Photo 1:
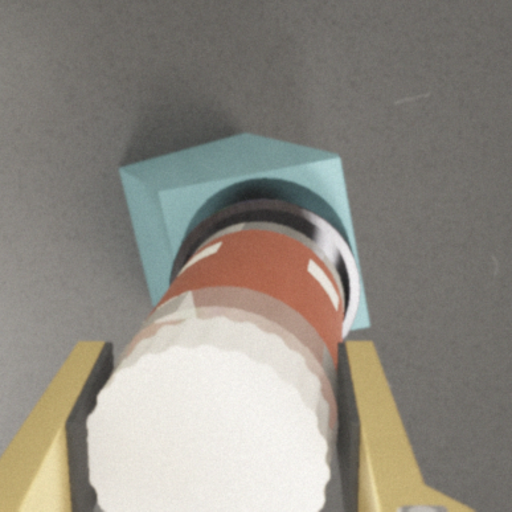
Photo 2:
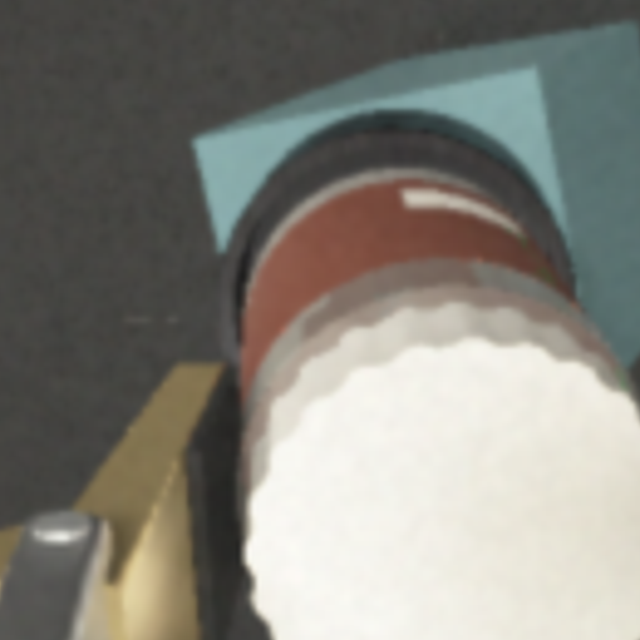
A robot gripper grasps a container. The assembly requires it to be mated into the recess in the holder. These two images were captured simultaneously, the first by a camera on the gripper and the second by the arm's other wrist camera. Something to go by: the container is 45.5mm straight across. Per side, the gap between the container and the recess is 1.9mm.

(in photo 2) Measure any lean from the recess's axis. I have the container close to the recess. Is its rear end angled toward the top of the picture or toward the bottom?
Bottom
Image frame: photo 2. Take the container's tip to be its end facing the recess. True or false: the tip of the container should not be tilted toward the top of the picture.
True
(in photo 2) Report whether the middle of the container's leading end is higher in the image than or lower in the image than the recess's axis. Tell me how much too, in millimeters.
0.0 mm
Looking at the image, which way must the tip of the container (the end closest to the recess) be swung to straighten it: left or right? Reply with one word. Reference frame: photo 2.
right
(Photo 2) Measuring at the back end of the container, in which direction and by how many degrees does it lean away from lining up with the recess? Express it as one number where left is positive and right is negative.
-6°
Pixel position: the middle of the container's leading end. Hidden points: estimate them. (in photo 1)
(262, 299)
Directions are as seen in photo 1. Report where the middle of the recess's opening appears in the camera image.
(264, 291)
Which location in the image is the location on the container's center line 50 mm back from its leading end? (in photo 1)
(230, 388)
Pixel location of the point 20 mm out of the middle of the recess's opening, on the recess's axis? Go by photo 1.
(263, 323)
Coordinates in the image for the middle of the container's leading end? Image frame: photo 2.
(399, 318)
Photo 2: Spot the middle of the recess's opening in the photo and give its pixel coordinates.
(396, 310)
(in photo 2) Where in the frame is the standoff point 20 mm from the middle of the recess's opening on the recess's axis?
(392, 347)
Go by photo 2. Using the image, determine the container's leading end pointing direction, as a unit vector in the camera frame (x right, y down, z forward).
[-0.15, -0.24, 0.96]
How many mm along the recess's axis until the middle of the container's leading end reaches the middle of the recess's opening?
5.0 mm
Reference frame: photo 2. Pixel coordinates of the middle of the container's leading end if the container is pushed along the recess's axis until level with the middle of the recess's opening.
(400, 310)
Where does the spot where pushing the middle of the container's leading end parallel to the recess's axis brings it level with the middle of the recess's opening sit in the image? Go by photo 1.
(262, 291)
